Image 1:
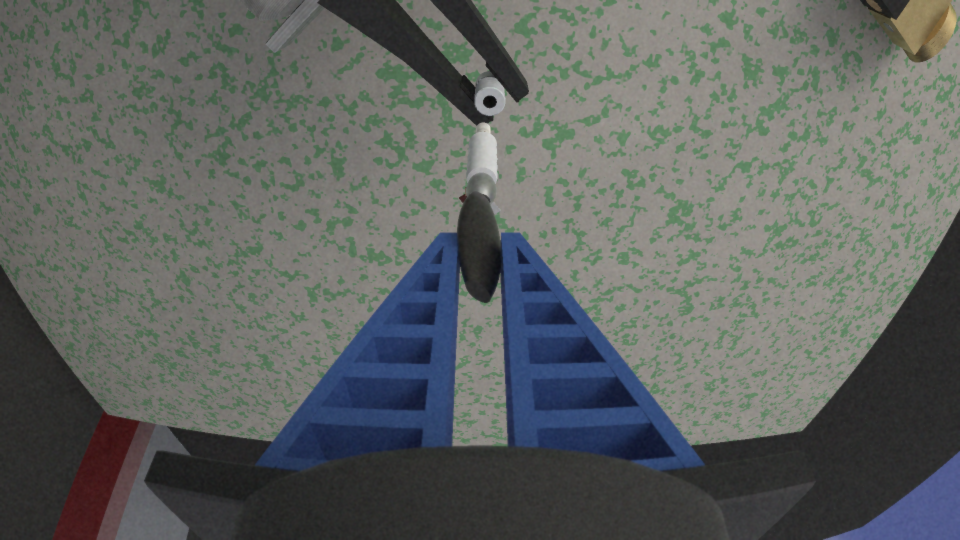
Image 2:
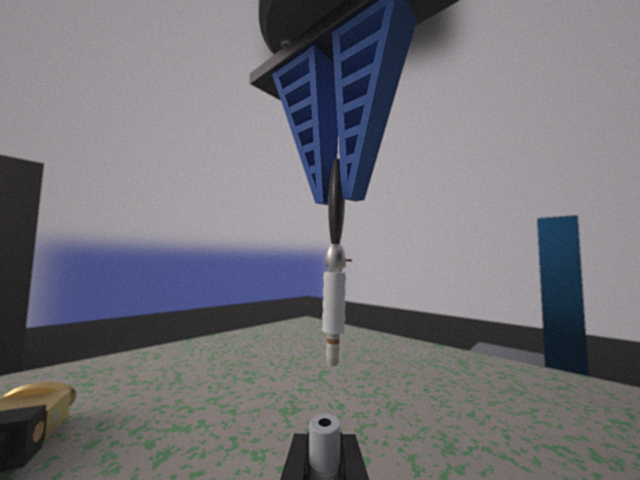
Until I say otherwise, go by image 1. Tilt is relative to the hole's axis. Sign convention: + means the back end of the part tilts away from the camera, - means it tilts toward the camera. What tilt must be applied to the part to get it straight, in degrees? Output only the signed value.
-2
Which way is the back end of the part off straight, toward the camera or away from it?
Away from the camera, by 2°.
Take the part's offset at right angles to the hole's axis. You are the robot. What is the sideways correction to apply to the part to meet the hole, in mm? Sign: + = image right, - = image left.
+2.2 mm
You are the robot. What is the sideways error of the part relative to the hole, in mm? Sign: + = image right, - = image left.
-2.2 mm
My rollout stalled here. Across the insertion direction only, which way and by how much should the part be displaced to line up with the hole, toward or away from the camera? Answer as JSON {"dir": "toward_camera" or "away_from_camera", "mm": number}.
{"dir": "toward_camera", "mm": 1.9}
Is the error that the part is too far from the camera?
Yes
